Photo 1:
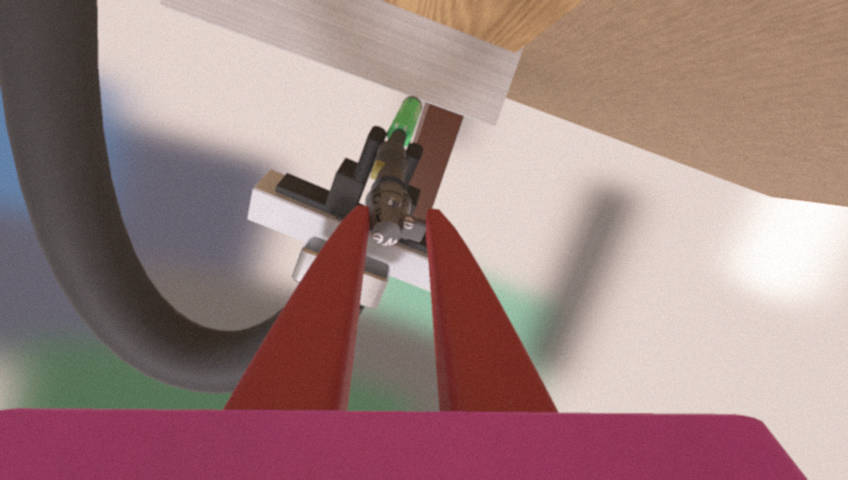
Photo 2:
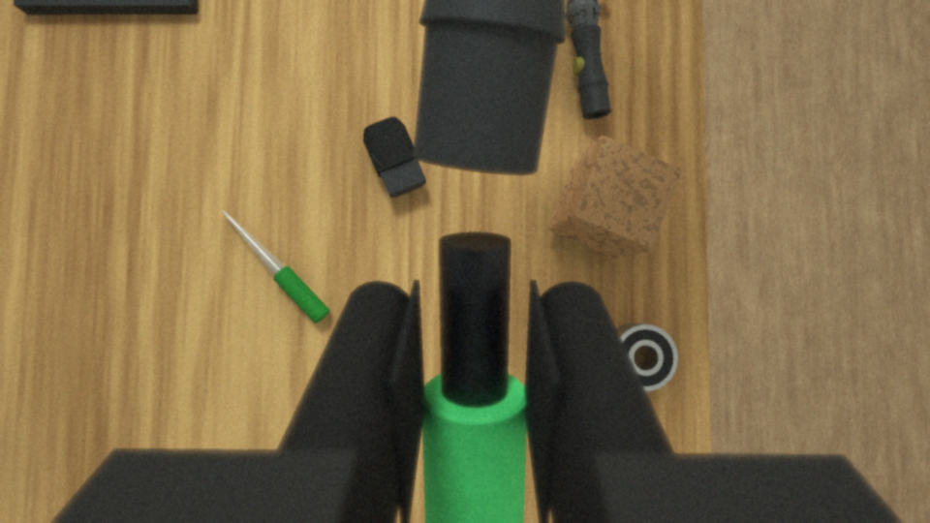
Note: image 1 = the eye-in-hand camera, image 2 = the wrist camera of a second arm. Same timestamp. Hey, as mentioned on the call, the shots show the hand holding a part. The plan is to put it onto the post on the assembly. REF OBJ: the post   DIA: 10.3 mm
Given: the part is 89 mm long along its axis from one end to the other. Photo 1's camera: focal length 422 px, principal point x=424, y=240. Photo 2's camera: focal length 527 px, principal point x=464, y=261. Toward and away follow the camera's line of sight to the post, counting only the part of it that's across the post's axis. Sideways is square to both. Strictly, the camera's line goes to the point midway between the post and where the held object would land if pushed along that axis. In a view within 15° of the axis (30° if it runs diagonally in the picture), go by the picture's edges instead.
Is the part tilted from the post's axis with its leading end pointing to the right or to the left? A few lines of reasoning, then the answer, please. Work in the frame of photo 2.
Leading end at x=475, y=164
10 mm back along its center line: x=484, y=87
If it were straight, that would be at x=475, y=87
The difference has a component of 9.7 px to the right
At about 7.65 px/mm, that's 9.7 / 7.65 = 1.3 mm
Its tail end leans asin(1.3 / 10) = 7° that way, so its leading end points to the left
Final answer: Left
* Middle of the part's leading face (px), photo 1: x=391, y=153
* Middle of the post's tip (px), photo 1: x=394, y=147
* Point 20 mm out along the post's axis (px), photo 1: x=389, y=158
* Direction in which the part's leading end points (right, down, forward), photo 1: [-0.04, -0.55, 0.83]
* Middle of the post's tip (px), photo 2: x=474, y=240
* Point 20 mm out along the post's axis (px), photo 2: x=475, y=92
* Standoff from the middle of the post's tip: 10.6 mm
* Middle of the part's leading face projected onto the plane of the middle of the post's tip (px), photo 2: x=474, y=240
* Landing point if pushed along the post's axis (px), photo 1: x=394, y=147
